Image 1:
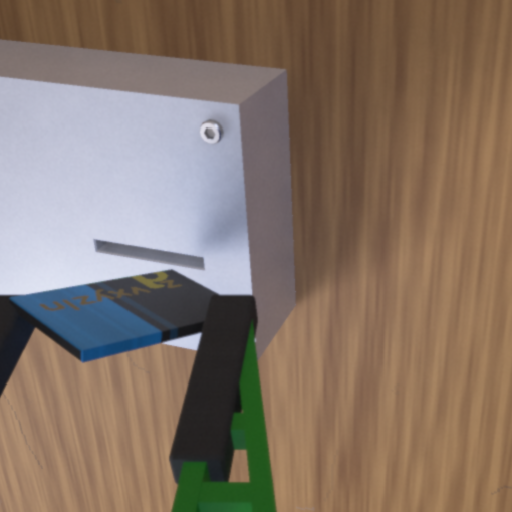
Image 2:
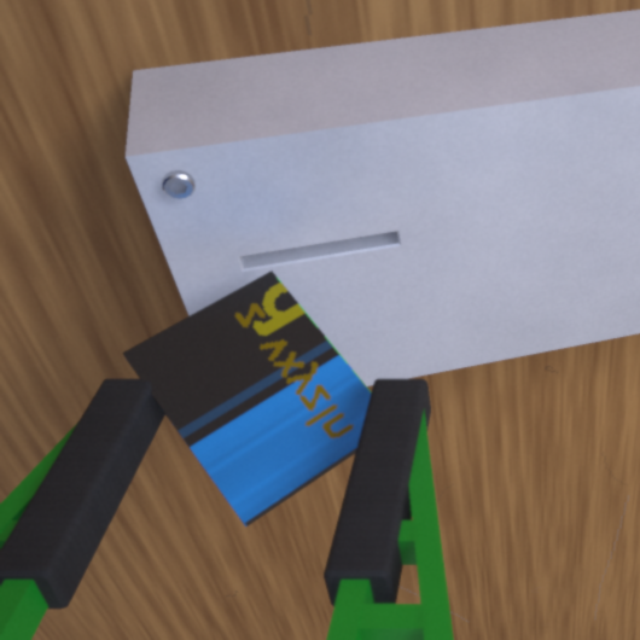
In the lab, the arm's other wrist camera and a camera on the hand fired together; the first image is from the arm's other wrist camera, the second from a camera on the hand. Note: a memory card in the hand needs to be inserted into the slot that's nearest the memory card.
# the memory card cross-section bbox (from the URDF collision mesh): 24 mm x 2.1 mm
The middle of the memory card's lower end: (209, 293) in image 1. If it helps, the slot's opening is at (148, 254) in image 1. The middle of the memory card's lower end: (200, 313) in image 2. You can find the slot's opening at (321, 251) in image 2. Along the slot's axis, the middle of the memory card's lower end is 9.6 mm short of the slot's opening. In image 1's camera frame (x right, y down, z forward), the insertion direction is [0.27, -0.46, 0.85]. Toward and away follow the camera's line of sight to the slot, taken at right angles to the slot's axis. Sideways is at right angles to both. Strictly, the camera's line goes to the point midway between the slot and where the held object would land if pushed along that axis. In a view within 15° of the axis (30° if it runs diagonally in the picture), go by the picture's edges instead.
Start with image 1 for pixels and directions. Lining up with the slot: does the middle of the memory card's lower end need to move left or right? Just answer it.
left
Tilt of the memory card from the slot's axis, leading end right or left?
right
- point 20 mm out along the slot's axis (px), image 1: (91, 306)
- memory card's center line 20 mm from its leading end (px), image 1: (112, 314)
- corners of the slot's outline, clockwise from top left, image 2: (239, 258), (397, 232), (399, 244), (243, 270)
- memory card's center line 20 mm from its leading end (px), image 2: (275, 410)
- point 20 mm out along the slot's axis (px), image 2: (333, 340)
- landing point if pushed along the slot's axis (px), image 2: (200, 270)
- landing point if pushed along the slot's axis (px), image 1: (231, 268)
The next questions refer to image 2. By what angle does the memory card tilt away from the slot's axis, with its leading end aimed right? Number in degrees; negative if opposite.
-28
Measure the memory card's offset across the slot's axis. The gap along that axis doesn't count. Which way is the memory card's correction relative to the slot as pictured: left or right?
Right
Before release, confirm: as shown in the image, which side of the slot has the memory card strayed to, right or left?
Left
